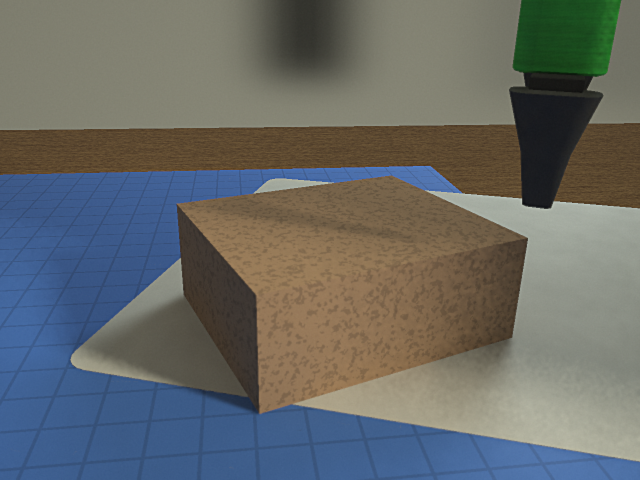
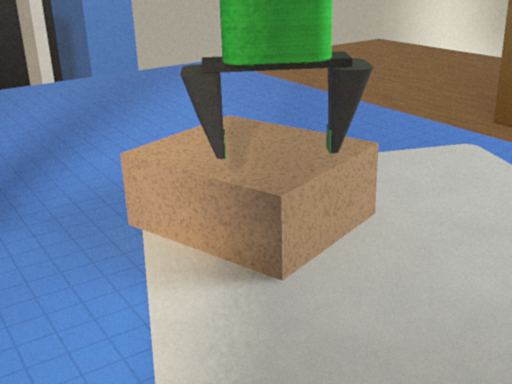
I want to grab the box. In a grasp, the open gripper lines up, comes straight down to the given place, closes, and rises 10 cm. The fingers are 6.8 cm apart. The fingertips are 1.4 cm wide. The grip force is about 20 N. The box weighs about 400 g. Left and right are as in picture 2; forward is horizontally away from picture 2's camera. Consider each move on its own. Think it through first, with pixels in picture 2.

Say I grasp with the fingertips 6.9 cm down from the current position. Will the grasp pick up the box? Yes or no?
Open fingertips: (230, 248) and (326, 243)
Their height above the table: 3.0 cm
Way in: clear.
The fingers overlap it by 3.7 cm from their tips.
They meet a corner or a slope.
That's too steep for friction to hold.
Answer: No

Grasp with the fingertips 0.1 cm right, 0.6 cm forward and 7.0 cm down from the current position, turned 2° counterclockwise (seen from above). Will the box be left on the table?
Open fingertips: (233, 246) and (327, 239)
Their height above the table: 2.9 cm
Way in: clear.
The fingers overlap it by 3.8 cm from their tips.
They meet a corner or a slope.
That's too steep for friction to hold.
Answer: Yes.
